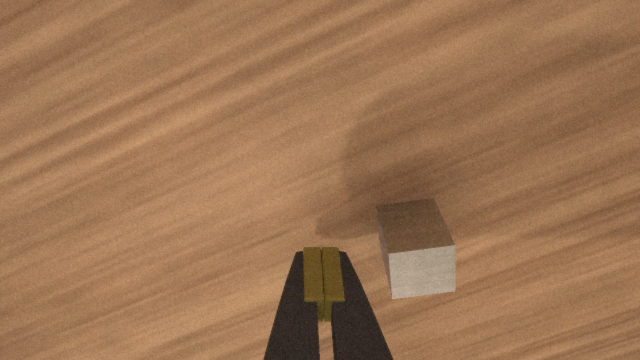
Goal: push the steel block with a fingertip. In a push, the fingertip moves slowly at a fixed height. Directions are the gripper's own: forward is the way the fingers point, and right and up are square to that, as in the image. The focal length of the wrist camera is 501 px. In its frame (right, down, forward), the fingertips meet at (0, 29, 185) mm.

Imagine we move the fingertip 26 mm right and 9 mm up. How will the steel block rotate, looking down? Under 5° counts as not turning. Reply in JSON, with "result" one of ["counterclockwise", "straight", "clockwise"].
{"result": "clockwise"}

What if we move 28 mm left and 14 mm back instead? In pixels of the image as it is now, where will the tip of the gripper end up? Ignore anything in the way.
(241, 282)

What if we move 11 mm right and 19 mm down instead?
(346, 296)
